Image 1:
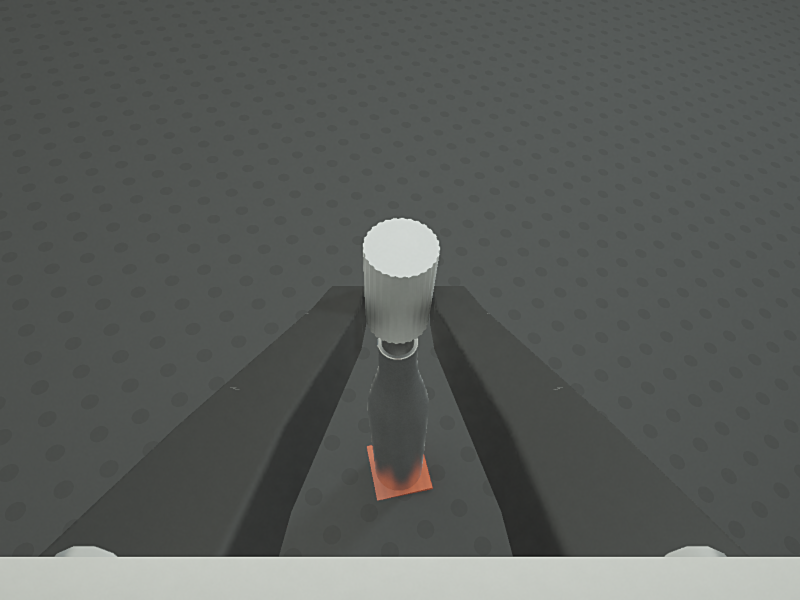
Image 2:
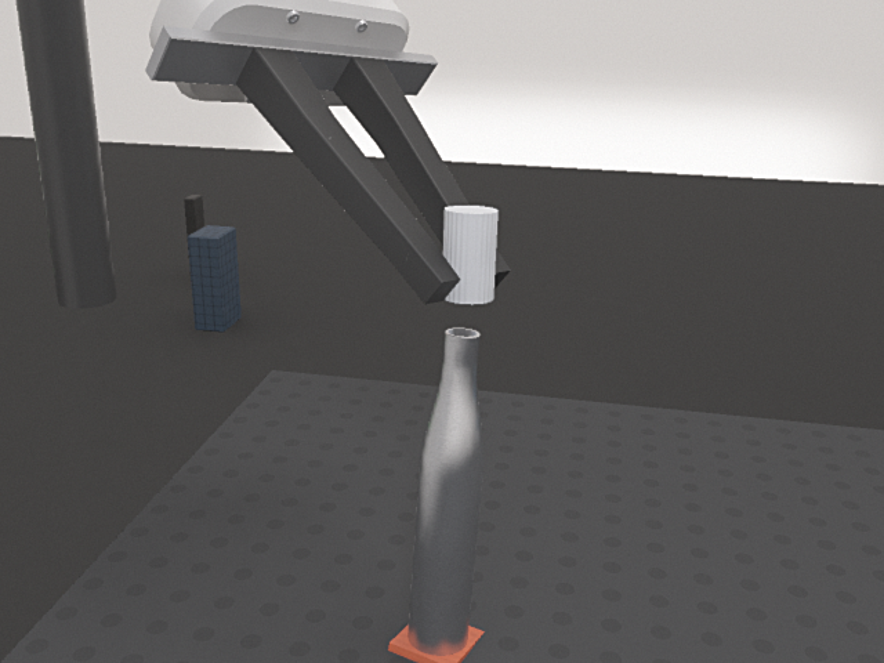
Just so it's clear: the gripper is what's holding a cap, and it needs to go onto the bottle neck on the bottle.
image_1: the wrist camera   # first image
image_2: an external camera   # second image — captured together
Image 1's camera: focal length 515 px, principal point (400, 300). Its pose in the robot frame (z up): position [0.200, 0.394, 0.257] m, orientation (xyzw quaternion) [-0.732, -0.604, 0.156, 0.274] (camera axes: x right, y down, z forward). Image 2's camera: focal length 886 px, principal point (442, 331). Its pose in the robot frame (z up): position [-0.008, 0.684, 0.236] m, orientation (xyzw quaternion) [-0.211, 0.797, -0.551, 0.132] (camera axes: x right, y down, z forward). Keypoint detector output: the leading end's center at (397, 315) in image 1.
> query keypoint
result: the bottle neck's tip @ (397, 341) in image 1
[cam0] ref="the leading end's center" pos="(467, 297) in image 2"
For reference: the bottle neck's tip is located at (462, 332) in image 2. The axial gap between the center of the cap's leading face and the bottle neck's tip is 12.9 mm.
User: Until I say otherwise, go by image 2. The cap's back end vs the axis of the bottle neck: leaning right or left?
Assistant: left
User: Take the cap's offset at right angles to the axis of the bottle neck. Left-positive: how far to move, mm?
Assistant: 0.7 mm
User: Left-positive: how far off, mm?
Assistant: -0.7 mm
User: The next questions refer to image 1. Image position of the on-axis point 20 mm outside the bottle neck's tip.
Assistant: (397, 303)
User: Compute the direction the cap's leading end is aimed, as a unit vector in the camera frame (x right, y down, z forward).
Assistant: [-0.04, 0.56, 0.83]
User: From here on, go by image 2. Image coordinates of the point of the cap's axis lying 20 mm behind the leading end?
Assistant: (469, 240)
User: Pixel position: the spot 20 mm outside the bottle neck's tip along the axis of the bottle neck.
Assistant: (467, 277)
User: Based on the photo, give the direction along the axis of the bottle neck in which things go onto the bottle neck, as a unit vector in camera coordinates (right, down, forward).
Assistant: [-0.07, 0.96, 0.27]
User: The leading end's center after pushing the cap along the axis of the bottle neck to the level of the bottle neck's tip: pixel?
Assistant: (464, 333)
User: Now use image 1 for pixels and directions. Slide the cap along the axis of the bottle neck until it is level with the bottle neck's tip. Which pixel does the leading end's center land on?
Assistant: (397, 339)
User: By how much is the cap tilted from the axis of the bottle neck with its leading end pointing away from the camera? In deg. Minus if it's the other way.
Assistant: 1
